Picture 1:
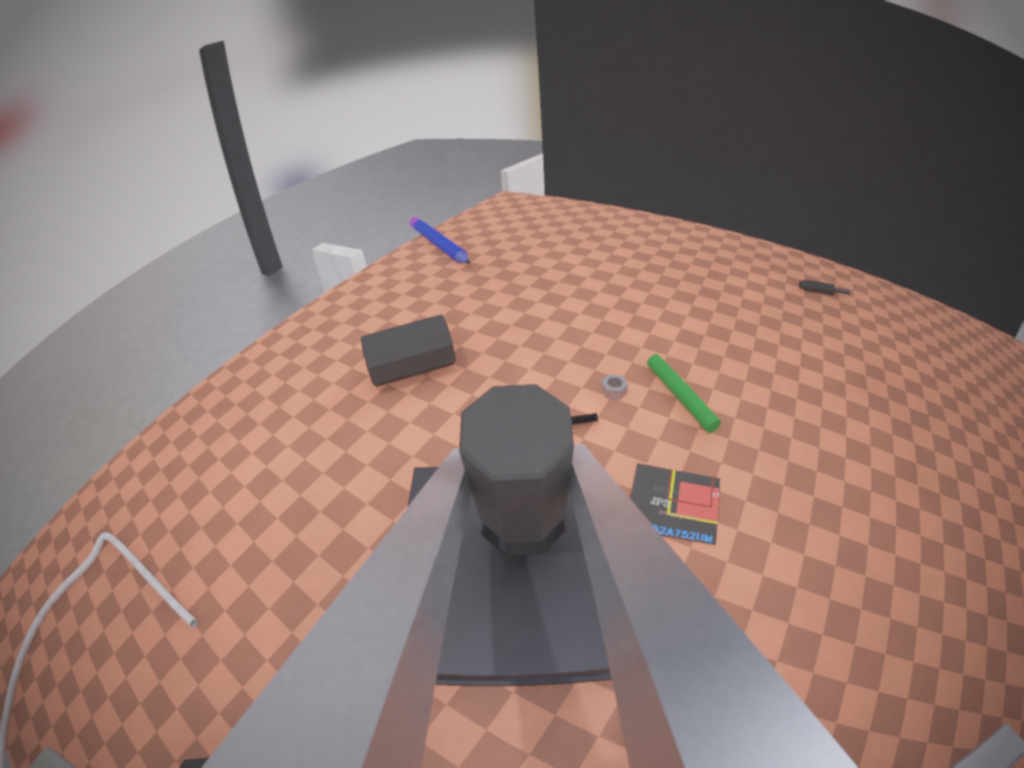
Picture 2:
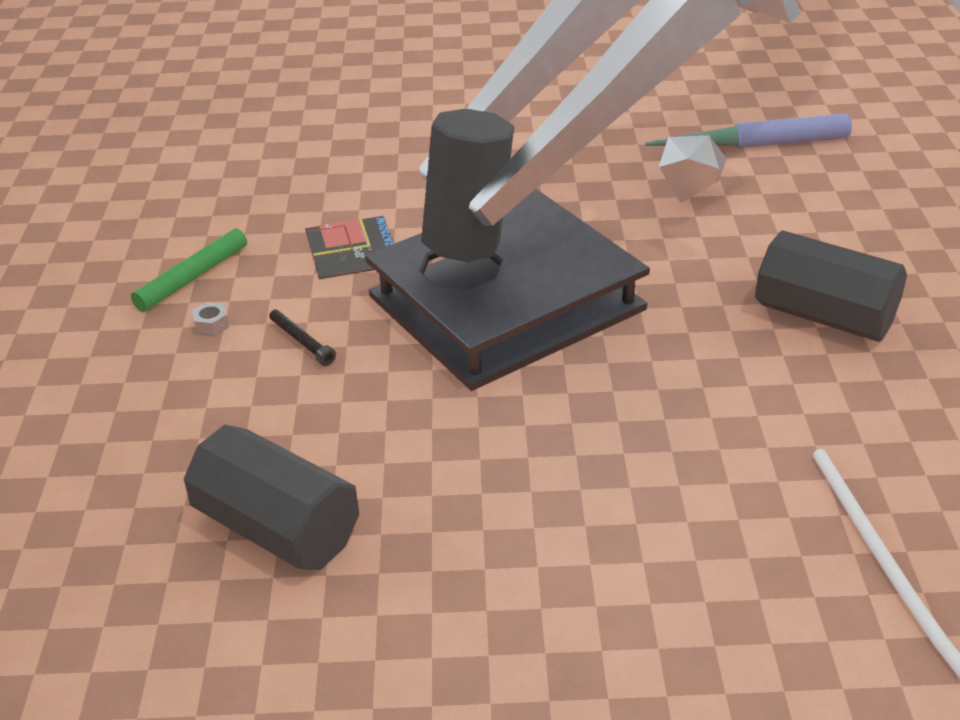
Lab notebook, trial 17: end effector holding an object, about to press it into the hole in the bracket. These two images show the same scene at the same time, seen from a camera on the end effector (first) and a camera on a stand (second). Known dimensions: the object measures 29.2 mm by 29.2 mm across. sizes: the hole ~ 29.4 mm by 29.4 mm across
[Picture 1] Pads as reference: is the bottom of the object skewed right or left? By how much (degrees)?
right, 1.2 degrees
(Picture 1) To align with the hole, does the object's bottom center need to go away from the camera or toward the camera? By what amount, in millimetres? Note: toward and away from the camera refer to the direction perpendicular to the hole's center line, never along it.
0 mm
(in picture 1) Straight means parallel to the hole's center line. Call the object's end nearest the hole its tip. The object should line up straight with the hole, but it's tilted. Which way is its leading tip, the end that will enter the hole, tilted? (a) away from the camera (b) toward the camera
a
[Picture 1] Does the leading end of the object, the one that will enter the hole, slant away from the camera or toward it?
away
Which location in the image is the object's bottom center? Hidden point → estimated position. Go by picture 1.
(522, 503)
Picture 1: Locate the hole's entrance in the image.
(523, 518)
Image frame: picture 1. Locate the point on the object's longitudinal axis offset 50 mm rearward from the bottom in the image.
(515, 426)
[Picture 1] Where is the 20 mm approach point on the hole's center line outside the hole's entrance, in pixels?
(520, 487)
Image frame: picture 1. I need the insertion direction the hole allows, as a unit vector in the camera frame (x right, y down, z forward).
[0.07, 0.75, 0.66]
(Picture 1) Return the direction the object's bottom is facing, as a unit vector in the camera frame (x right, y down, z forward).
[0.05, 0.63, 0.78]
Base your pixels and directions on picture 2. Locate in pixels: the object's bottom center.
(460, 243)
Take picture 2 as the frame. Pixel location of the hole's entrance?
(461, 265)
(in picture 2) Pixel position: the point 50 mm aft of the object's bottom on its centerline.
(473, 123)
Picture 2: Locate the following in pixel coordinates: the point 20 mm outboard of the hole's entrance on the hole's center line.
(459, 222)
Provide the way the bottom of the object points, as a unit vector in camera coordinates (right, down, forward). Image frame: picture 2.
[-0.11, 0.84, 0.54]
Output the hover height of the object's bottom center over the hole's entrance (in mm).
10 mm
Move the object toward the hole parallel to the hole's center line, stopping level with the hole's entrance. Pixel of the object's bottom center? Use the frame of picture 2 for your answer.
(461, 265)
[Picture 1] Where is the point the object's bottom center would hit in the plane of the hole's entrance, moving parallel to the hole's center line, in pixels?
(523, 518)
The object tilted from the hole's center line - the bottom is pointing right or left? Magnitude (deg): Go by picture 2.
left, 7.9 degrees
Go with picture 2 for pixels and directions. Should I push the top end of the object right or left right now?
Left
